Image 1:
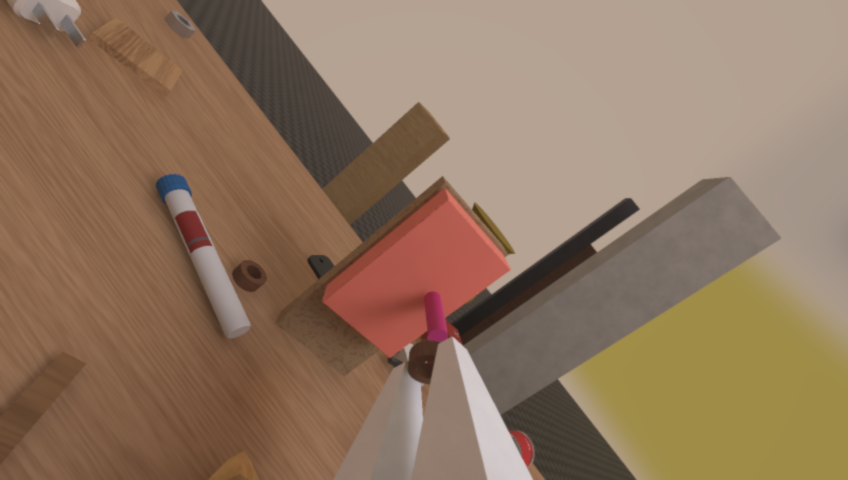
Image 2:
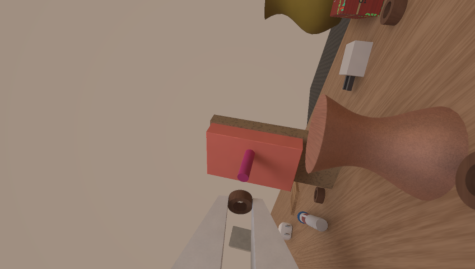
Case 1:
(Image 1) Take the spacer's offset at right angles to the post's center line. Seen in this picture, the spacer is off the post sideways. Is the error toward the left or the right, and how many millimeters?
Toward the left, 4.1 mm

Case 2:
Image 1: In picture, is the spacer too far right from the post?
No

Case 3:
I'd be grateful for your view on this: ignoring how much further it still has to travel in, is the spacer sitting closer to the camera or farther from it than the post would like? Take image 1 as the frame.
closer

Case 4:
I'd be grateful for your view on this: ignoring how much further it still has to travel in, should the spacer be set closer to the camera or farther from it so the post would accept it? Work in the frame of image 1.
farther

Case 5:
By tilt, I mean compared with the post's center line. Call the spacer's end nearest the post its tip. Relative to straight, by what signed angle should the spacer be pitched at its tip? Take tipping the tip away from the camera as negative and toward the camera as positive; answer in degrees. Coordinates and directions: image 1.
-7°

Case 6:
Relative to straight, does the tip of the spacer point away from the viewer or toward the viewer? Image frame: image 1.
toward

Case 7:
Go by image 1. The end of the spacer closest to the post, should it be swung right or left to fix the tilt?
It should be swung left.

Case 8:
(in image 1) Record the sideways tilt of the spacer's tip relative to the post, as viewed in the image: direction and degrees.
Right, 7°

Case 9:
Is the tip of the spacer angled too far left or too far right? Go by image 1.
Too far right
